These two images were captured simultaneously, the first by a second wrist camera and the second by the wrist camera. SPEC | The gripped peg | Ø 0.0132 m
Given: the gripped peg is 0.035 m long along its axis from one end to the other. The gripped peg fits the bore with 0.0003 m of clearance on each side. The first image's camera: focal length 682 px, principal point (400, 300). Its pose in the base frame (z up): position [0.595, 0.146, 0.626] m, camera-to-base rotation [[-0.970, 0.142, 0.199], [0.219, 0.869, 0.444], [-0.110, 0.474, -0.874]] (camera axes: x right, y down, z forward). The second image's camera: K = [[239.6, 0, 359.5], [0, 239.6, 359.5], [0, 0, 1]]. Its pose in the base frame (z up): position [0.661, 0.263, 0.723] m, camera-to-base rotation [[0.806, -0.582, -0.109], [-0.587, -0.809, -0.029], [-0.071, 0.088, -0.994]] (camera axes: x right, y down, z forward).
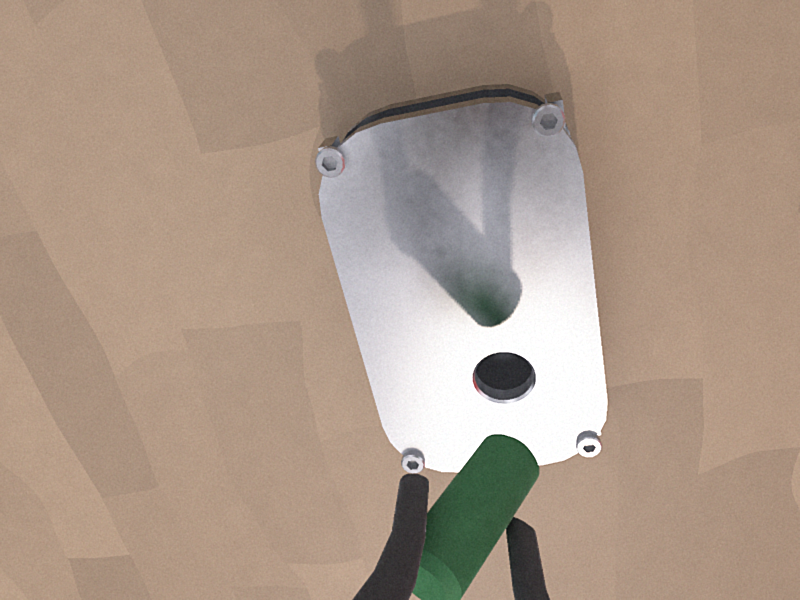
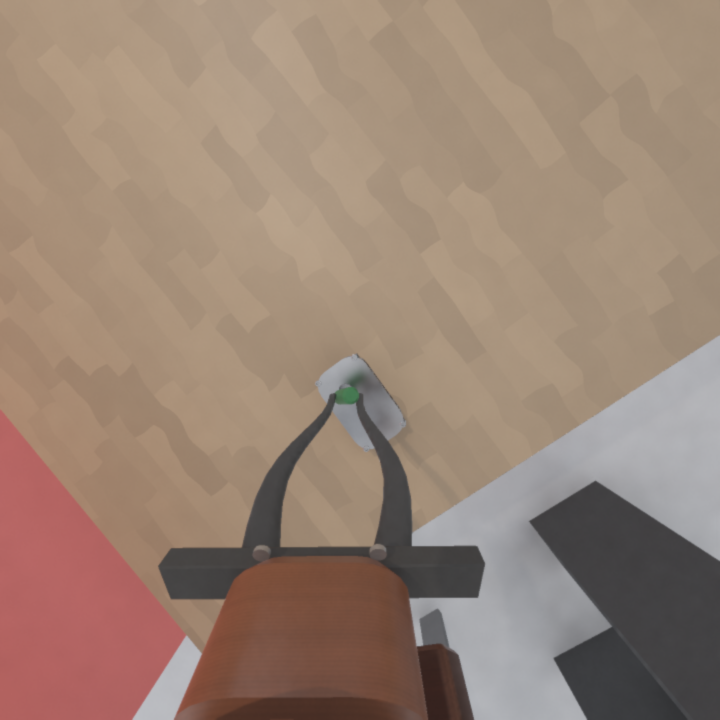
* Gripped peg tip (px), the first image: (513, 453)
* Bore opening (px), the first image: (504, 378)
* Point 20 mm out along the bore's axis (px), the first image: (506, 432)
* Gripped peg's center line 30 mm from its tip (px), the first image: (438, 561)
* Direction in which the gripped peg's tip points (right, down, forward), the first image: [0.55, -0.47, 0.69]
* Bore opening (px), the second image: (345, 391)
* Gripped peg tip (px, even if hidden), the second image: (339, 397)
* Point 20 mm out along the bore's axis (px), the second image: (342, 396)
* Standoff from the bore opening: 25.6 mm
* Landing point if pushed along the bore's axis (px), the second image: (343, 390)
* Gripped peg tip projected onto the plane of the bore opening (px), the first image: (509, 381)
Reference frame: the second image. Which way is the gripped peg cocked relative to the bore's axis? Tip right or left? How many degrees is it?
Left, 23 degrees
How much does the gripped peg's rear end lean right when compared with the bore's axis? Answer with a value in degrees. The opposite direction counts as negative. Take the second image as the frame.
23
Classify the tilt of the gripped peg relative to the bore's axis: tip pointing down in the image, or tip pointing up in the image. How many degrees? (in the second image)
Down, 15 degrees
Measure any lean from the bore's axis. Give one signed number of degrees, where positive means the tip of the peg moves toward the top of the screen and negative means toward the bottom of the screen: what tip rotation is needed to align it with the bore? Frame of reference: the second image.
15
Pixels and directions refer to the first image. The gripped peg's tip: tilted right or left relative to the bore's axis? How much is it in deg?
Right, 28 degrees
